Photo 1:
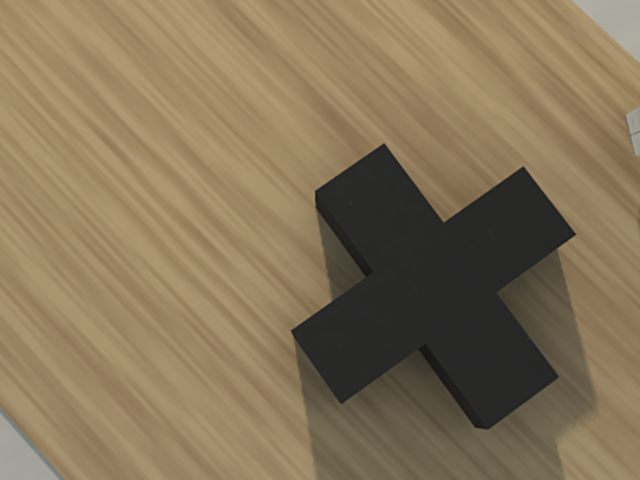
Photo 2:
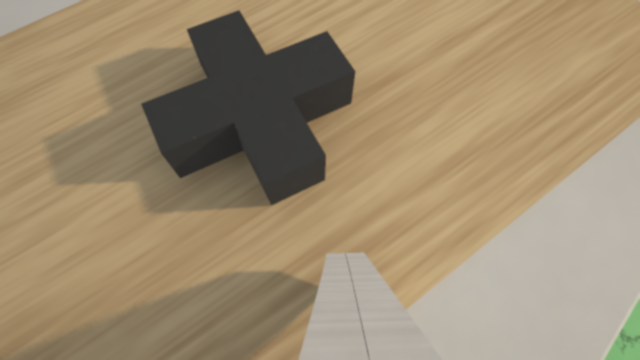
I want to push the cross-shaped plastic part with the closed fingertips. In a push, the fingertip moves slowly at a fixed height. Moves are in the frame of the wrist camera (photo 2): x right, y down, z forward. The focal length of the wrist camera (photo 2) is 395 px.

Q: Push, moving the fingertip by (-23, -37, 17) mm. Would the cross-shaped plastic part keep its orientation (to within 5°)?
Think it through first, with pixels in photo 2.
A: The push goes from (344, 268) to (281, 159).
In photo 2, it goes mostly up.
The center of mass is at (254, 103).
The push's line passes through the center of mass.
Pushing up, through the center of mass, slides it with almost no turn.
Answer: Yes.
